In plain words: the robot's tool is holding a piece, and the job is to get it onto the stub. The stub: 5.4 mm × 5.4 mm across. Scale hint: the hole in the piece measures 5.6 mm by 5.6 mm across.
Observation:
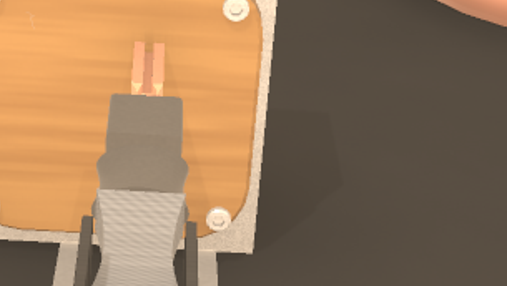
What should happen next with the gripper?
It's lined up and straight, so guide it straight on.
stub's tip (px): (146, 100)
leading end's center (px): (144, 127)
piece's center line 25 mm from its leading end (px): (140, 197)
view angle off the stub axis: 24 deg
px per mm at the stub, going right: 5.9
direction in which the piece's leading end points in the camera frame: [0.02, -0.46, 0.89]
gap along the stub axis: 11 mm
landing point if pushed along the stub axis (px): (146, 100)
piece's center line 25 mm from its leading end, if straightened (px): (140, 197)
